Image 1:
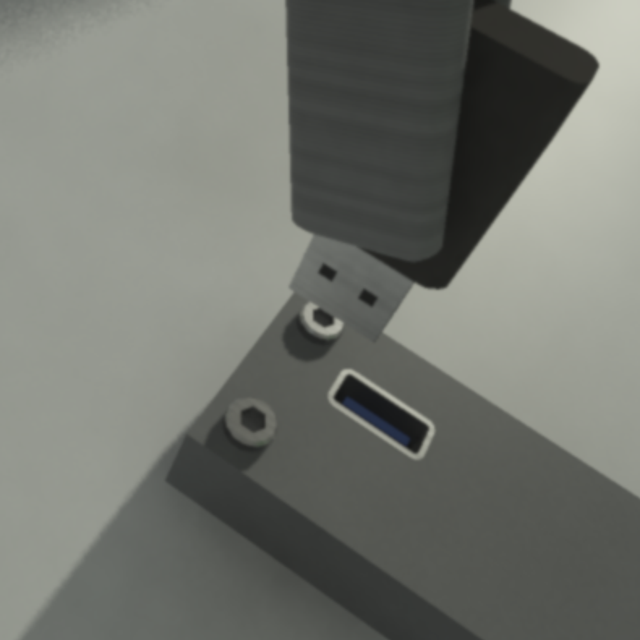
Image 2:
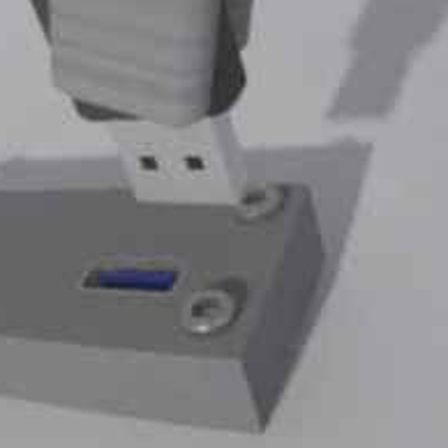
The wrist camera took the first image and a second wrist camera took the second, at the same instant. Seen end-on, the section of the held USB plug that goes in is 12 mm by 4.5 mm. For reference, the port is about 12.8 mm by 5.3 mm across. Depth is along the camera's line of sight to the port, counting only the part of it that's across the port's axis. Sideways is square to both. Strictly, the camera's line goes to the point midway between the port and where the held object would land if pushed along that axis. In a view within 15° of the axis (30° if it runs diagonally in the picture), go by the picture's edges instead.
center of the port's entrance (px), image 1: (381,413)
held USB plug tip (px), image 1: (337,305)
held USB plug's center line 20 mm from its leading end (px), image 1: (408,180)
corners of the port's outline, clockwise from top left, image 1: (347,372), (430,426), (417,456), (331,399)
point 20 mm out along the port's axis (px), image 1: (455,325)
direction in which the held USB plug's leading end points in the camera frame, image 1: [-0.27, 0.65, 0.71]
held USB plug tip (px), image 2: (192,191)
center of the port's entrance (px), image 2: (132,276)
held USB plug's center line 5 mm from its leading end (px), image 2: (180,155)
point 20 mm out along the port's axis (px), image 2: (77,144)
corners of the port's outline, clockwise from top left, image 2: (97,260), (185,263), (170,292), (80,287)
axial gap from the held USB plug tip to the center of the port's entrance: 13 mm
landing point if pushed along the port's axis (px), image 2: (221,277)
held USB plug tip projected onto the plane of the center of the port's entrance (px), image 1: (302,362)
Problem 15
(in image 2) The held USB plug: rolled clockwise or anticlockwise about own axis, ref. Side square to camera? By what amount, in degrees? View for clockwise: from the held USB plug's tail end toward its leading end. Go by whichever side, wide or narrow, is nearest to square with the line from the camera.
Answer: 31° clockwise
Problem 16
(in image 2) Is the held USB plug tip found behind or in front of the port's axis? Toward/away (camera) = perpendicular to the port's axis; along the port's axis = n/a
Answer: in front
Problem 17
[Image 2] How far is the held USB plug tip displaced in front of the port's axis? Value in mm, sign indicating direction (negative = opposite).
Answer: 6
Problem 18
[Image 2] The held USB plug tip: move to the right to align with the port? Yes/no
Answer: no
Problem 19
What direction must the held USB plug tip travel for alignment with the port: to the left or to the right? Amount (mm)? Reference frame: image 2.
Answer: 10 mm left
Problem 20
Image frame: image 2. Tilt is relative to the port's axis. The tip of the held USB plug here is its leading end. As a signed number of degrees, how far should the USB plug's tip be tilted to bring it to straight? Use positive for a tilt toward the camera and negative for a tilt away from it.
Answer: +2°
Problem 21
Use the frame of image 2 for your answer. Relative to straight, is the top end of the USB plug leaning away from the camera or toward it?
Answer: It leans 2 degrees toward the camera.
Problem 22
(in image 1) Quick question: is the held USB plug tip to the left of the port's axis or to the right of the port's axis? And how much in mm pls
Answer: 12 mm left
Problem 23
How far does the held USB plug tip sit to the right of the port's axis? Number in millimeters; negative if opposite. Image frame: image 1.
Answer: -12
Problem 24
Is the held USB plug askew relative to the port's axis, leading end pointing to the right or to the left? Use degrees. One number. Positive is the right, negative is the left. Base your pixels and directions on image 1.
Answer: 2
